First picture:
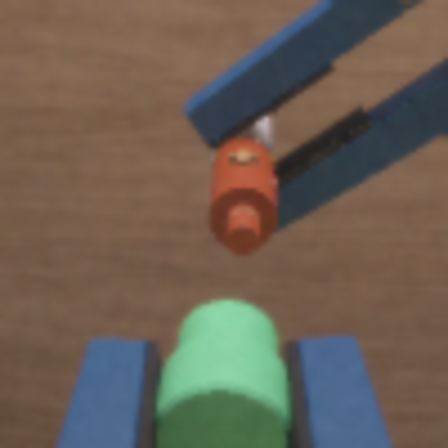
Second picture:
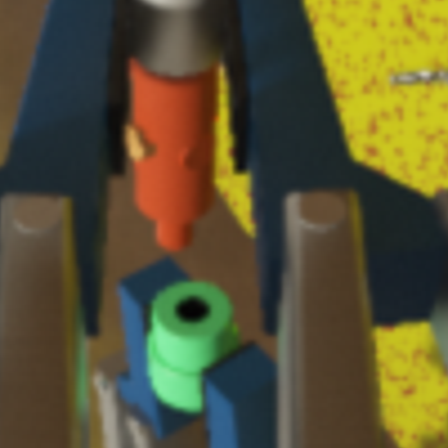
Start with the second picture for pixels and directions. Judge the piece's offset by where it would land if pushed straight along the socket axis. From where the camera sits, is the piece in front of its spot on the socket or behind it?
in front

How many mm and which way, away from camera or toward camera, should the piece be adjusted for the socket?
3 mm away from the camera.

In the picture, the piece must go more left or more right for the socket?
More right

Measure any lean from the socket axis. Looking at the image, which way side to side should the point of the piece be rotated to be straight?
Right

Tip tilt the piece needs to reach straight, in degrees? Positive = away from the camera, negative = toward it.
+3°

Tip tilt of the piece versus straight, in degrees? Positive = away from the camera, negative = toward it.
-3°

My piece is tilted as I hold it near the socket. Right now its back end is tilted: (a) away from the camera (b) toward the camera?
a
